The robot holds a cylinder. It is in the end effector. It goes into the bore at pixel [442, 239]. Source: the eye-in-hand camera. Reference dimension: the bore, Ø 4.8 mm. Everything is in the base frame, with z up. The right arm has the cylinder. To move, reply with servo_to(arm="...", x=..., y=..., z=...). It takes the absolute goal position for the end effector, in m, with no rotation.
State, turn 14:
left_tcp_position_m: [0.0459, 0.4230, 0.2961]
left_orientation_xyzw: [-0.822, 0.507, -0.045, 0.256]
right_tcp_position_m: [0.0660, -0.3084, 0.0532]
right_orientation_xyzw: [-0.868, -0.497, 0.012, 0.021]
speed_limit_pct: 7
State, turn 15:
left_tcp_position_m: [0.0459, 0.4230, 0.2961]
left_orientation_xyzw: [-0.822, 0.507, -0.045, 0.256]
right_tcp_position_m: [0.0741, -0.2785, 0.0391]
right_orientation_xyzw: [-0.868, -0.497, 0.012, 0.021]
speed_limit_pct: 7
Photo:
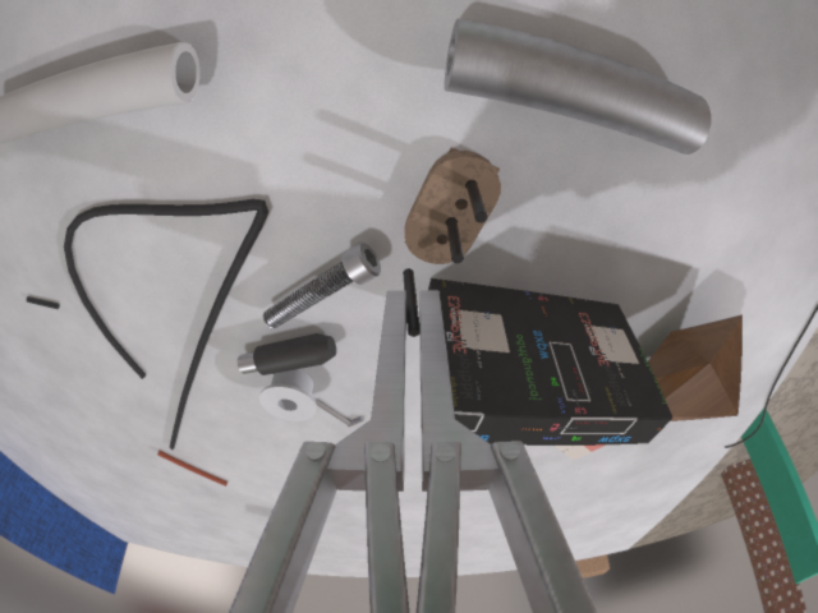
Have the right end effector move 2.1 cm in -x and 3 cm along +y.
servo_to(arm="right", x=0.0531, y=-0.2485, z=0.0391)
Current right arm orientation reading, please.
[-0.868, -0.497, 0.012, 0.021]
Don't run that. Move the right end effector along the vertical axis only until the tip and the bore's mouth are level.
servo_to(arm="right", x=0.0741, y=-0.2785, z=0.0270)
